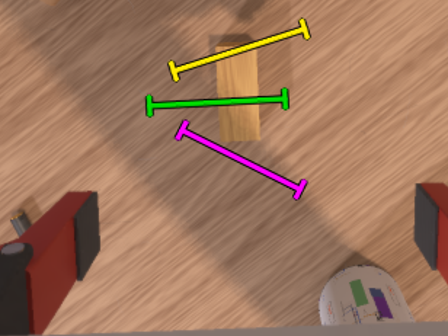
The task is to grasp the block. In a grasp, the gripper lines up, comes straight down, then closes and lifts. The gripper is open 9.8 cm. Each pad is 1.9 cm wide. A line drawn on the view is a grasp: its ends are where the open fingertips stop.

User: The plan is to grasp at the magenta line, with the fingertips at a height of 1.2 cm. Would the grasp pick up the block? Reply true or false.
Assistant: false
